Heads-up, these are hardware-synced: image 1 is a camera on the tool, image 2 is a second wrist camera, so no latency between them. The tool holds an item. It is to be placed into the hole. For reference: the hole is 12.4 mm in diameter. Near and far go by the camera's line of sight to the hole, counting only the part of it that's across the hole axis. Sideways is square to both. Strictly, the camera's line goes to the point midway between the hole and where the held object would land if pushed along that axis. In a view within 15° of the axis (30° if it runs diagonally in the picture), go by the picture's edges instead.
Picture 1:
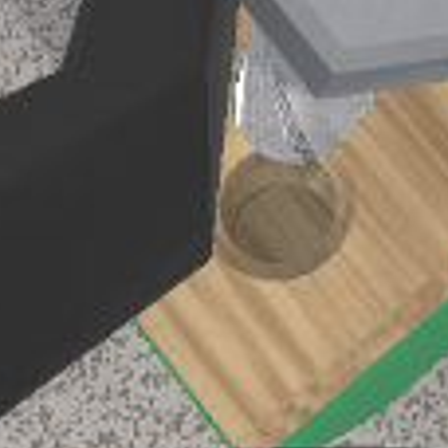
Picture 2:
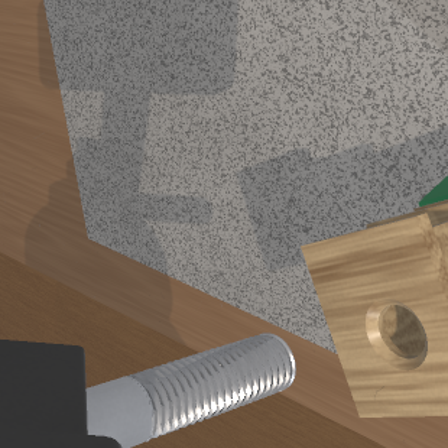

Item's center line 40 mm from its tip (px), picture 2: (127, 411)
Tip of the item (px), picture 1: (294, 99)
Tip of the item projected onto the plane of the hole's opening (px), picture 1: (303, 162)

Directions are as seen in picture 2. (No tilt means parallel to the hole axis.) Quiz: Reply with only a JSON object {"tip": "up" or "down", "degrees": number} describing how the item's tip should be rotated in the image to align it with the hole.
{"tip": "up", "degrees": 2.5}

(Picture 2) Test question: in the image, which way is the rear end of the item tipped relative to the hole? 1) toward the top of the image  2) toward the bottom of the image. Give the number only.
1

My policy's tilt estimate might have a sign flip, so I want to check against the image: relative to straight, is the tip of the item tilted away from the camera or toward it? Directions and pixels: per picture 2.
The tip is tilted away from the camera.

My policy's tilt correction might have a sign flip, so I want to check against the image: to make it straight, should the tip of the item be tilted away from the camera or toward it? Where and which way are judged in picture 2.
The tip should be tilted toward the camera.
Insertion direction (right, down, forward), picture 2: [0.84, -0.14, 0.53]
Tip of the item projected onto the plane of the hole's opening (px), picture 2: (383, 314)
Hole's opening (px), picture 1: (277, 200)
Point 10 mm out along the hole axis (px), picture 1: (273, 186)
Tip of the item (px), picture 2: (274, 360)
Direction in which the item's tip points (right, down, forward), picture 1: [-0.16, 0.32, 0.93]
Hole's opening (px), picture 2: (395, 334)
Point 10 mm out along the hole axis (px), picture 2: (366, 347)
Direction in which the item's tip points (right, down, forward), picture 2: [0.80, -0.05, 0.59]
